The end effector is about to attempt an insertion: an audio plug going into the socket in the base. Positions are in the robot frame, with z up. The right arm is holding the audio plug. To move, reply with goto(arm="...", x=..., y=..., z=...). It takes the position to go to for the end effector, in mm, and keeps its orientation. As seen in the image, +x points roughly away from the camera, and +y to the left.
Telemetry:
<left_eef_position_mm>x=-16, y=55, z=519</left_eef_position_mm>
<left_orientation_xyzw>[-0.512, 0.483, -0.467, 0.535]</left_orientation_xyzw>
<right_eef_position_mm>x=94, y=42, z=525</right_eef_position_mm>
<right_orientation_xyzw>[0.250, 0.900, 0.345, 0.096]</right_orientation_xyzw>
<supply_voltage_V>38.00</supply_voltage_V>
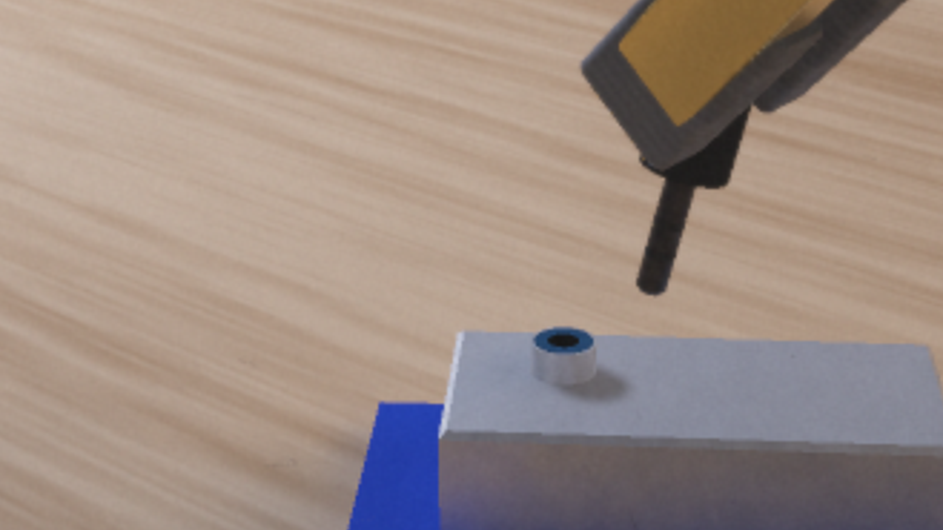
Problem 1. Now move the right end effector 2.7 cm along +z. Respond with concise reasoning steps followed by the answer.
Now at x=94, y=42, z=525
Move by x=0, y=0, z=27
x: 94 + 0 = 94
y: 42 + 0 = 42
z: 525 + 27 = 552
Final answer: goto(arm="right", x=94, y=42, z=552)
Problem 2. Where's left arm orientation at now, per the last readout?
[-0.512, 0.483, -0.467, 0.535]
